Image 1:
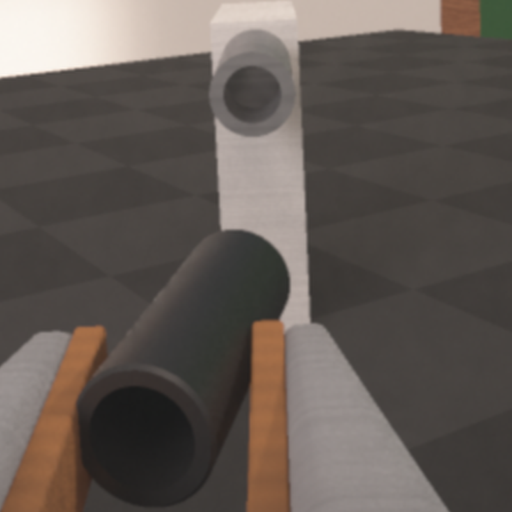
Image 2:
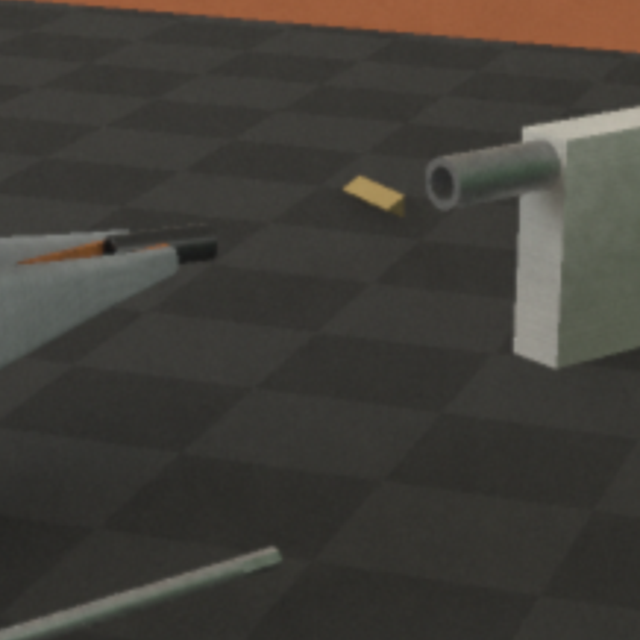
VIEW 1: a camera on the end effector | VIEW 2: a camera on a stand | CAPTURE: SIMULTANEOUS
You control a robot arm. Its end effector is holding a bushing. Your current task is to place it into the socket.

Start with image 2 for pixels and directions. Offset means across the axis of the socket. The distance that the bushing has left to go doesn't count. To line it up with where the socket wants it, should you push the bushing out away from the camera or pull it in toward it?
Pull in
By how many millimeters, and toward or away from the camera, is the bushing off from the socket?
1.2 mm away from the camera.
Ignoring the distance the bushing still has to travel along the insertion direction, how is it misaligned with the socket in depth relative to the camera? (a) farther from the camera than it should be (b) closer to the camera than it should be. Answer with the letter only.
a
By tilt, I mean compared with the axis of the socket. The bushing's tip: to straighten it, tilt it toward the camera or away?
Away, by 10°.
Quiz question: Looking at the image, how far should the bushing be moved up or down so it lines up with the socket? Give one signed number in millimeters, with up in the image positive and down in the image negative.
+3.2 mm
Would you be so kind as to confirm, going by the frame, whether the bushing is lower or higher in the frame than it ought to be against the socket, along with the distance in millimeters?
Lower, 3.2 mm
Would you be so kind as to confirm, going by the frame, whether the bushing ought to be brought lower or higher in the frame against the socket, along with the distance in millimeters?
Higher, 3.2 mm
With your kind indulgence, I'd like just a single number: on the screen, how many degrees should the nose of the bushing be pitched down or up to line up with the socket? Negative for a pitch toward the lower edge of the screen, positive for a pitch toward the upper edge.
+3°
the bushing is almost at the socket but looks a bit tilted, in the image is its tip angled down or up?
its tip is angled down.
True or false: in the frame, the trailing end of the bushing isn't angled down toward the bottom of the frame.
True
